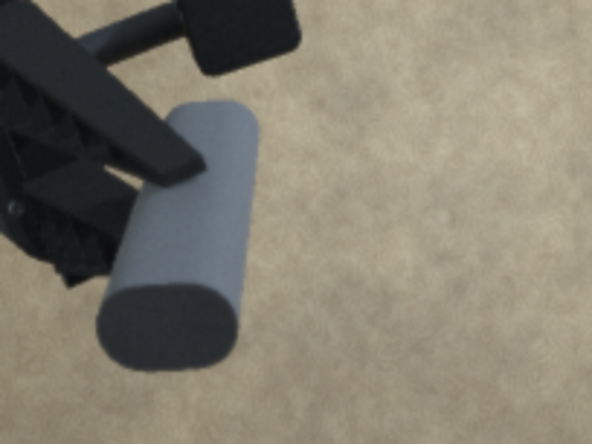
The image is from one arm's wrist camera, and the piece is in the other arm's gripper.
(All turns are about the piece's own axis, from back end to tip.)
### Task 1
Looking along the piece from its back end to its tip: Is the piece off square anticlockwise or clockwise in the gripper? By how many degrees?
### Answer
12 deg anticlockwise
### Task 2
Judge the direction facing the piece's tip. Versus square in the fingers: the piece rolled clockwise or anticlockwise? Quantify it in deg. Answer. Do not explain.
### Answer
12 deg clockwise
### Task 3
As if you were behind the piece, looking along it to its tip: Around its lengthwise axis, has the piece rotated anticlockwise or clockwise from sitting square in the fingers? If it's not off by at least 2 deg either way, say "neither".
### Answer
anticlockwise
